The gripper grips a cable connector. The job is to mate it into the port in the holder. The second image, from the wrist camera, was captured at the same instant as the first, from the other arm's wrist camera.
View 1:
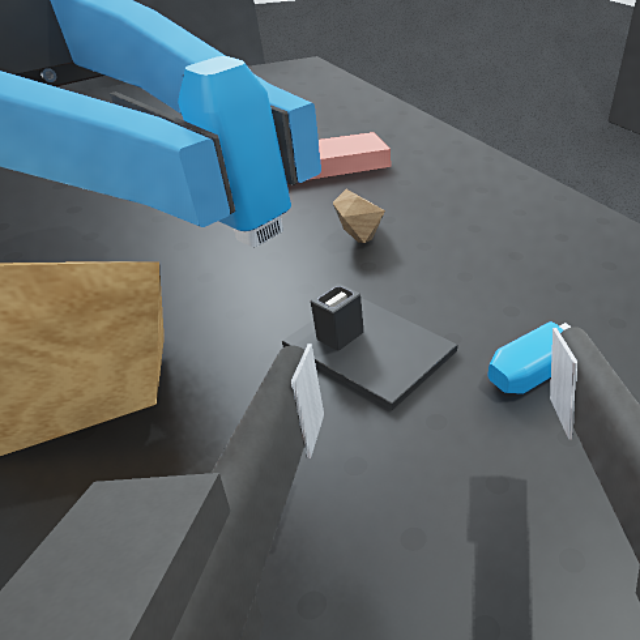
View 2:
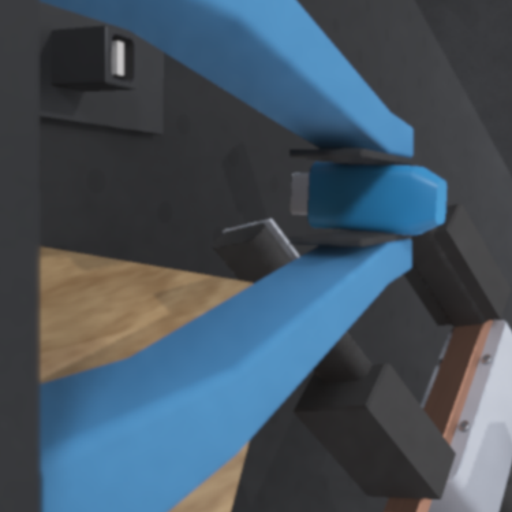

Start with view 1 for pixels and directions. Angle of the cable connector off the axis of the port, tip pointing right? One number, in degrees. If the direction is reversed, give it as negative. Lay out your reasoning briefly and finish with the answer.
Tip at (260, 234)
30 mm back along its center line: (228, 113)
If it were straight, that would be at (233, 111)
The difference has a component of 5.0 px left
At about 4.81 px/mm, that's 5.0 / 4.81 = 1.0 mm
Its back end leans asin(1.0 / 30) = 2° that way, so its tip points right
Answer: 2
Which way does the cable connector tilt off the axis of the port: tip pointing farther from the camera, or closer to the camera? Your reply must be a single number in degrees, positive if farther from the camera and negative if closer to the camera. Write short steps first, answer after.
If it were straight, the cable connector would be seen about 62° from end-on
It's seen about 60° from end-on
Its back end leans 62 - 60 = 2° closer to the camera, so its tip points farther from the camera
Answer: 2
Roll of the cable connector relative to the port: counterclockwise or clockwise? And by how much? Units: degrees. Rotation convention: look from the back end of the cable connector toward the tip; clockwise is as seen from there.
Counterclockwise, 1°
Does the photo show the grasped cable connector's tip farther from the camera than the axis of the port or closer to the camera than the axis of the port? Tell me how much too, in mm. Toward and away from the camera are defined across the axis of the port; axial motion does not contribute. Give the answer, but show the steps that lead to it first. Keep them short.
View 1: tip at (260, 234), port at (335, 296)
View 2: tip at (297, 193), port at (122, 58)
Let g be the gap along the axis, d the offset away from view 1's camera, and s the offset to the right in view 1
s ≈ -18.6 mm
In view 1 it looks 17.4 mm out along the axis: 0.82 g + 0.57 d + 0.03 s = 17.4
In view 2 it looks 36.8 mm out along the axis: 0.76 g - 0.4 d + 0.52 s = 36.8
Solving: g = 44.2 mm, d = -32.1 mm
Answer: Closer, 32.1 mm
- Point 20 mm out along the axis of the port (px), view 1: (329, 247)
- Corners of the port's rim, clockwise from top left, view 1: (316, 299), (338, 285), (354, 293), (332, 308)
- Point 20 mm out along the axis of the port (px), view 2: (186, 54)
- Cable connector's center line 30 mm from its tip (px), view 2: (405, 200)
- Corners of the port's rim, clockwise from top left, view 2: (111, 32), (133, 40), (133, 82), (111, 77)
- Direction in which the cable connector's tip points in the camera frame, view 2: [-0.95, -0.07, 0.31]
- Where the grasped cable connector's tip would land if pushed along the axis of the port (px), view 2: (156, 191)
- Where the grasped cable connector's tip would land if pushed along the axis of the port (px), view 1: (289, 363)
